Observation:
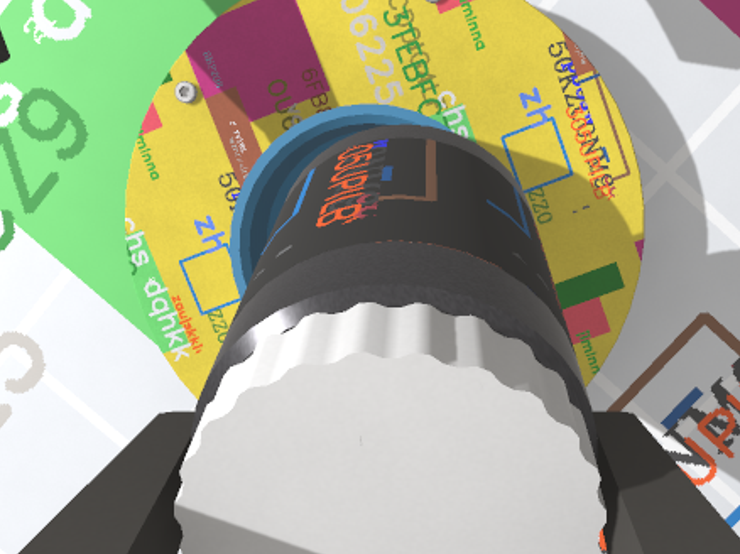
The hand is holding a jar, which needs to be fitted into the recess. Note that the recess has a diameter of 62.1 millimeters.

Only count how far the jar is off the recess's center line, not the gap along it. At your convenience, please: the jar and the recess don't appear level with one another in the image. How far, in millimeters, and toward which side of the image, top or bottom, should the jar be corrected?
Toward the bottom, 1 mm

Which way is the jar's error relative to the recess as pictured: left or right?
Right

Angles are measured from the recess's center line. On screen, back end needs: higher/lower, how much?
Higher, 21°

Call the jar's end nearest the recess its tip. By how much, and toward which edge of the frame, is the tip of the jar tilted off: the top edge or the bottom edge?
21° toward the top edge

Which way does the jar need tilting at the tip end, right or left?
Right

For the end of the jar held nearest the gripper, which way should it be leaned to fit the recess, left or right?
left

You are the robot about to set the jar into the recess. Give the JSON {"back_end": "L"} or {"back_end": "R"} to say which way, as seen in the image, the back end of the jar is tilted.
{"back_end": "R"}
